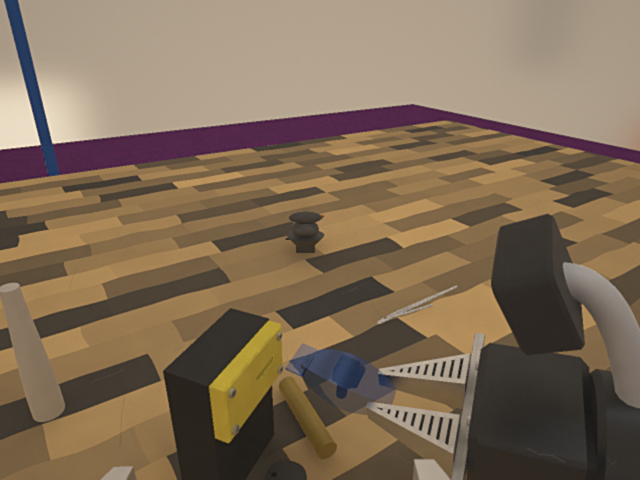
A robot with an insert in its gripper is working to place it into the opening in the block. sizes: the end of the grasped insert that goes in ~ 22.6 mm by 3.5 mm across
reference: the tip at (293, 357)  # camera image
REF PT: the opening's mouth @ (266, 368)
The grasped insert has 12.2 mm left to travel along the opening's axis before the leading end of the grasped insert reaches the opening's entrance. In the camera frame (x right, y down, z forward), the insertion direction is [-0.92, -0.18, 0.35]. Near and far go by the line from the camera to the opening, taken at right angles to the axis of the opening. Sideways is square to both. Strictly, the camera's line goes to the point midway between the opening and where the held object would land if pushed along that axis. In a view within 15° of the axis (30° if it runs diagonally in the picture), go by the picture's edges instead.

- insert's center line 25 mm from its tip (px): (330, 373)
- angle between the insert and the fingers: 14.2°
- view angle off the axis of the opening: 67.0°
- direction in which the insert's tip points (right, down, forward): [-0.89, -0.32, 0.32]
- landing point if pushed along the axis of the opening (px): (276, 352)
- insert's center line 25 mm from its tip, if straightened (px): (331, 368)

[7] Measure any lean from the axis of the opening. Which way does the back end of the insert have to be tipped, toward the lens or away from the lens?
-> Toward the lens

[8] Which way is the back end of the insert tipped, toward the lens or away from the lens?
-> Away from the lens

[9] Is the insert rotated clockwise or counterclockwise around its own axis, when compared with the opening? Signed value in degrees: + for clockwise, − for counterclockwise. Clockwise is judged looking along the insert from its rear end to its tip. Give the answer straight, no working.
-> -9.6

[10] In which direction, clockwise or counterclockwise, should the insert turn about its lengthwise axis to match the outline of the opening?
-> clockwise

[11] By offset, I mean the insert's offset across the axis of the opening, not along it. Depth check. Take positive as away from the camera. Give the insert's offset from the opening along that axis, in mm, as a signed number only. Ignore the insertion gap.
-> +7.3

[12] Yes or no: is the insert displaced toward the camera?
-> No
